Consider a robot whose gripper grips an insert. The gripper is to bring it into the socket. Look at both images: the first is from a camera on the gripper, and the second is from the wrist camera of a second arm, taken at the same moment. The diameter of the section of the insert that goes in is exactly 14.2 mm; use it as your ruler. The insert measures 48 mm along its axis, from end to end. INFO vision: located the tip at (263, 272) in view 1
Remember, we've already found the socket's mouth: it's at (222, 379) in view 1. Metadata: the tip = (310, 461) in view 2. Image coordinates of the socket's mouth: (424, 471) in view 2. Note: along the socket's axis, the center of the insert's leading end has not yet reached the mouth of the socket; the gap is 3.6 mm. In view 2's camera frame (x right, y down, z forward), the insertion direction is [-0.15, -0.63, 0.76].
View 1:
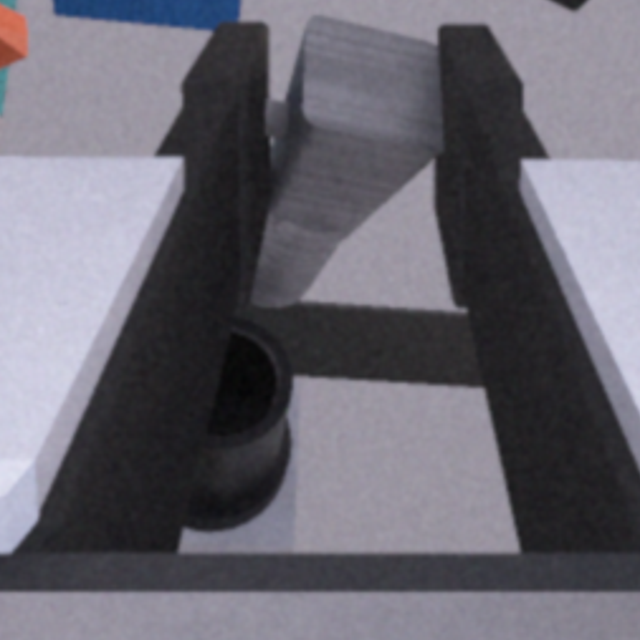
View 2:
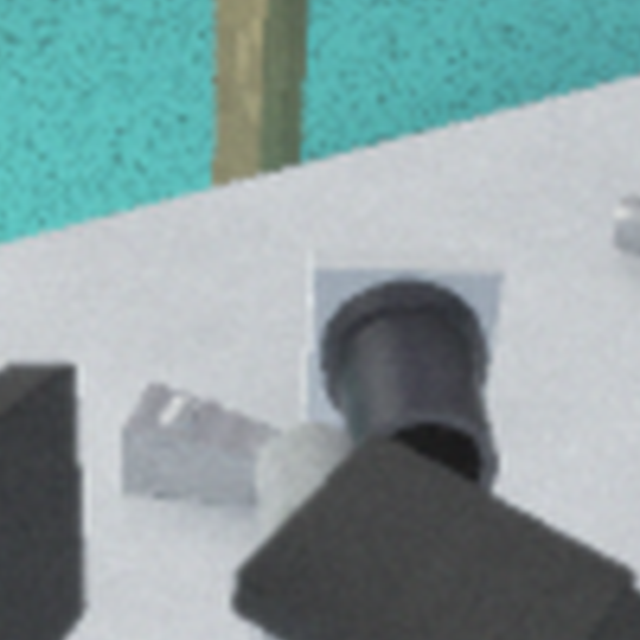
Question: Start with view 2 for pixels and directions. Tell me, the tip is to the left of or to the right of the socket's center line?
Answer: left

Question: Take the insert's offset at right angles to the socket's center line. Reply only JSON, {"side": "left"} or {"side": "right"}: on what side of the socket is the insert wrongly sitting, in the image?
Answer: {"side": "left"}

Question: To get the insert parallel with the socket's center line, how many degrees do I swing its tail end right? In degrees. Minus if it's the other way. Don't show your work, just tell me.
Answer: -2

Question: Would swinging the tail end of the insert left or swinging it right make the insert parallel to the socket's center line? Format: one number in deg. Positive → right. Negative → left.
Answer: -2

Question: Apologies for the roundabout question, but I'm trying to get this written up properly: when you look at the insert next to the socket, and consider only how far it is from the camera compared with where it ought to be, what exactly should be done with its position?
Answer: Move it farther from the camera

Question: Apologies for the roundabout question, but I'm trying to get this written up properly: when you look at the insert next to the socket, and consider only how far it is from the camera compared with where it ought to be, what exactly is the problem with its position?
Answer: It's too close to the camera

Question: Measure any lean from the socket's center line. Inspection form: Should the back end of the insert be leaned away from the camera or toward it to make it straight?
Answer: The back end should be leaned 11° away from the camera.

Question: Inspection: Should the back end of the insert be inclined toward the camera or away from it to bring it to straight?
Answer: The back end should be inclined 11° away from the camera.
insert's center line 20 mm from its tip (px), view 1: (304, 202)
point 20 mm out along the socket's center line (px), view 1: (231, 312)
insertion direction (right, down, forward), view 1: [-0.15, 0.63, 0.77]
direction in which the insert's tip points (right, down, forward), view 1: [-0.35, 0.59, 0.72]
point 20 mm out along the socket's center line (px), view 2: (443, 574)
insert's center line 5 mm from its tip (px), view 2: (313, 480)
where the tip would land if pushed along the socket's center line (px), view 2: (308, 444)
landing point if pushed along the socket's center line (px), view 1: (261, 284)
